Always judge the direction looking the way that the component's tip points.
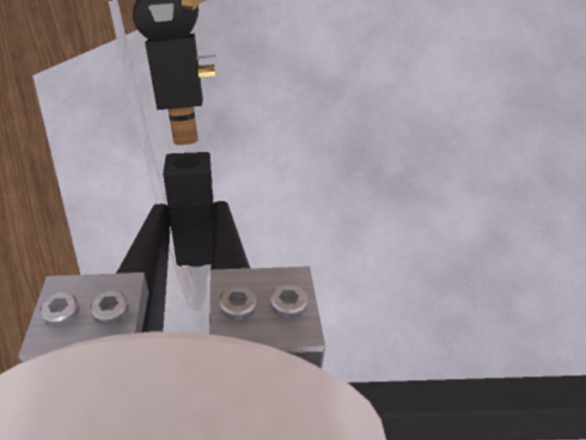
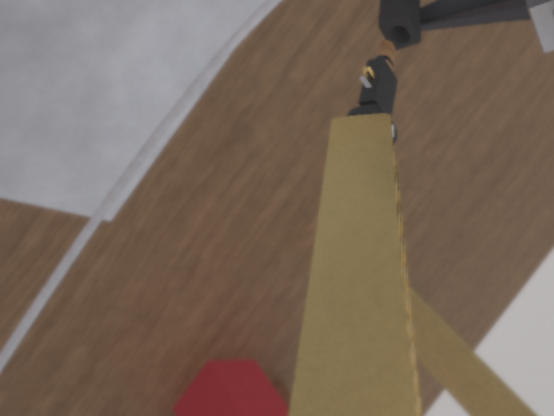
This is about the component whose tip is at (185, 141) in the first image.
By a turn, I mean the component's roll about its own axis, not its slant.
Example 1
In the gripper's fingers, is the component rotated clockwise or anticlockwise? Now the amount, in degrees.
17 deg anticlockwise
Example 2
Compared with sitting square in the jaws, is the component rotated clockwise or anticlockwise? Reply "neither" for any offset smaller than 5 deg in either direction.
anticlockwise
